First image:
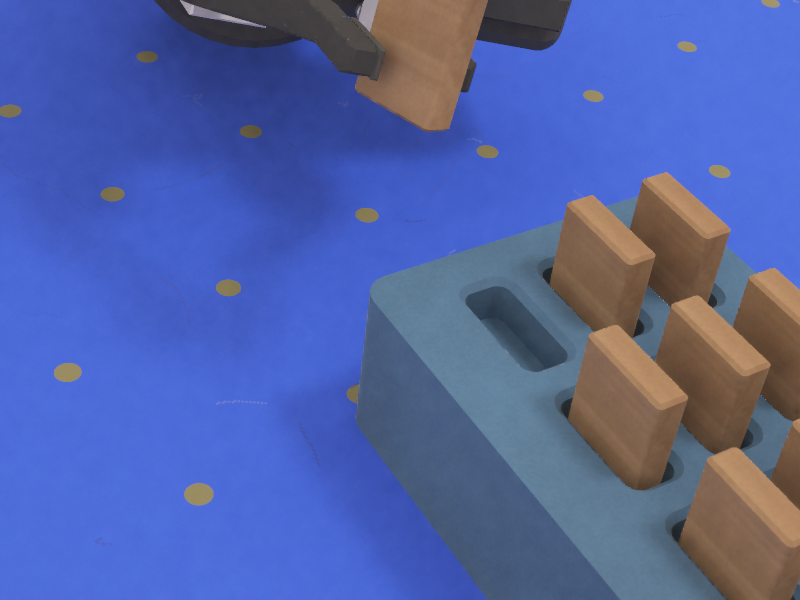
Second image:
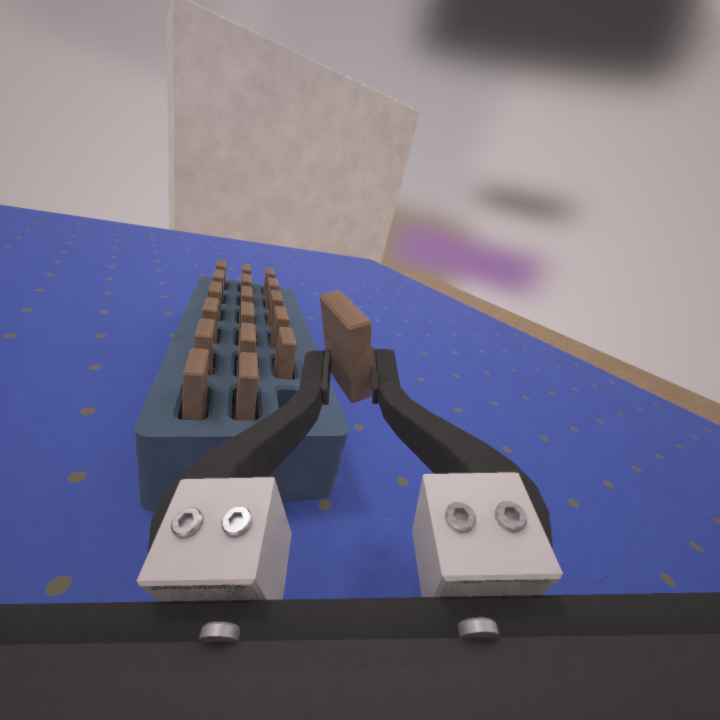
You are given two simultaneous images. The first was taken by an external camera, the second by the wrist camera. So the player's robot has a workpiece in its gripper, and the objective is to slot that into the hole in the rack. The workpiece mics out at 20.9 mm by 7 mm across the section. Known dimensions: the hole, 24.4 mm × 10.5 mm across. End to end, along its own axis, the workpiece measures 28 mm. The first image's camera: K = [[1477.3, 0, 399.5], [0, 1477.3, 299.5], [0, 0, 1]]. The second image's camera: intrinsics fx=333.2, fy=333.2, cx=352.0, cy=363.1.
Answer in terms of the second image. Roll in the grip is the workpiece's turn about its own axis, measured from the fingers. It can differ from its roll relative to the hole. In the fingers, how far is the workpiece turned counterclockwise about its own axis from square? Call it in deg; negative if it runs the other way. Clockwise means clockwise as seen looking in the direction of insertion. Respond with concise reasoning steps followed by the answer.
Across its leading end, its midline runs from [339, 384] to [355, 378]
Square in the fingers, that would run from [339, 381] to [355, 381]
So it's rolled about 25° counterclockwise
=> 25
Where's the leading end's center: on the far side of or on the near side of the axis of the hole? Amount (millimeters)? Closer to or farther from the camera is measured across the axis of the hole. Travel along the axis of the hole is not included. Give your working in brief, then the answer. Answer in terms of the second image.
The second image: leading end at [347, 381], hole at [290, 401]
The first image: leading end at [400, 111], hole at [516, 322]
Let g be the gap along the axis, d the offset away from the second image's camera, and s the offset to the right in the second image
s ≈ 19.3 mm
In the second image it looks 9.2 mm out along the axis: 0.83 g + 0.55 d - 0.04 s = 9.2
In the first image it looks 35.3 mm out along the axis: 0.75 g - 0.6 d - 0.29 s = 35.3
Solving: g = 31.3 mm, d = -29.1 mm
=> 29.1 mm to the near side
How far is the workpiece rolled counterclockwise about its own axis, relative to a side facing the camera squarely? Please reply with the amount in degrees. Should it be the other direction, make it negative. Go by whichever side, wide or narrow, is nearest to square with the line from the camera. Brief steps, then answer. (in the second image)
Across its leading end, its midline runs from [339, 384] to [355, 378]
Square to the camera, that would run from [339, 381] to [355, 381]
So it's rolled about 23° counterclockwise
=> 23
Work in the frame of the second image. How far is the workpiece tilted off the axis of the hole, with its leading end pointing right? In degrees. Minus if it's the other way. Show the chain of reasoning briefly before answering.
Leading end at [347, 381]
20 mm back along its center line: [345, 330]
If it were straight, that would be at [361, 325]
The difference has a component of 16.1 px left
At about 3.37 px/mm, that's 16.1 / 3.37 = 4.8 mm
Its back end leans asin(4.8 / 20) = 14° that way, so its leading end points right
=> 14
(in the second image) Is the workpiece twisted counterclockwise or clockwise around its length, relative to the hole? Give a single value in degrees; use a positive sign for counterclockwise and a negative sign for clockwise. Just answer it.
11
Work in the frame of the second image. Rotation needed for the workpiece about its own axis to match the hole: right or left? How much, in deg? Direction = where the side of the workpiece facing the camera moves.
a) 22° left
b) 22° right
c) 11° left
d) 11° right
c
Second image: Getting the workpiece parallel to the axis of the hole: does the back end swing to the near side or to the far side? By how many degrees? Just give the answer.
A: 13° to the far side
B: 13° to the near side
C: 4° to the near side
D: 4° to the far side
A
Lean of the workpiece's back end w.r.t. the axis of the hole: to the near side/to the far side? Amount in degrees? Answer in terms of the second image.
13° to the near side
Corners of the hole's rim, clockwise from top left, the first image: [460, 292], [504, 277], [574, 353], [530, 370]
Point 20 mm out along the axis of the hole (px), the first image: [532, 243]
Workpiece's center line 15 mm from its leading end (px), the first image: [421, 37]
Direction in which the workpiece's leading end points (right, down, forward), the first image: [-0.27, 0.88, 0.40]
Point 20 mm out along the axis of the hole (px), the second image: [297, 361]
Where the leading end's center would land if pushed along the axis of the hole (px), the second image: [329, 454]
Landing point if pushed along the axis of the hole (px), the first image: [385, 237]
